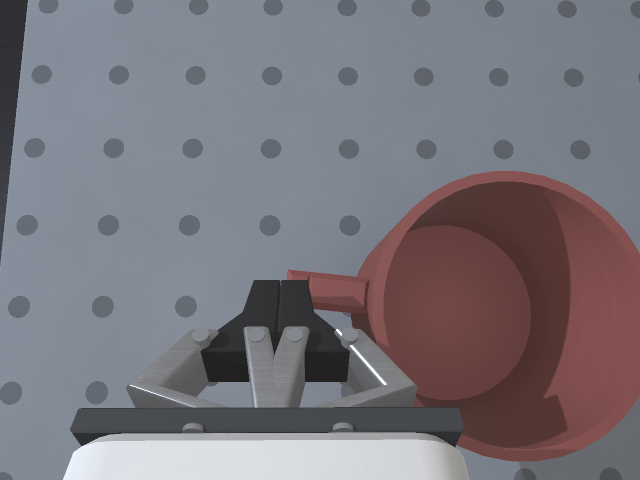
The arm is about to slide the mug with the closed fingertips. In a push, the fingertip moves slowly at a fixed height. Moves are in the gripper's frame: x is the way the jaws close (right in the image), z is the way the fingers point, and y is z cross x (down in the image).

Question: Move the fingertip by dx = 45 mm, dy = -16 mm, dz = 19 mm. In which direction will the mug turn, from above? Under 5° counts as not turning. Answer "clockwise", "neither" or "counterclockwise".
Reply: clockwise

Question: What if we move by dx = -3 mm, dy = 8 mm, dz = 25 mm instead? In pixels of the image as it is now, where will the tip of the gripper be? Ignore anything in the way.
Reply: (277, 261)

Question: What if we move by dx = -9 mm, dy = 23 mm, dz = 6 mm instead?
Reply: (259, 325)

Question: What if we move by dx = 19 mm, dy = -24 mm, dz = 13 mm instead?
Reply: (342, 213)

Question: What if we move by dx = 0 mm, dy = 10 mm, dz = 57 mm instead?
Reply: (289, 212)
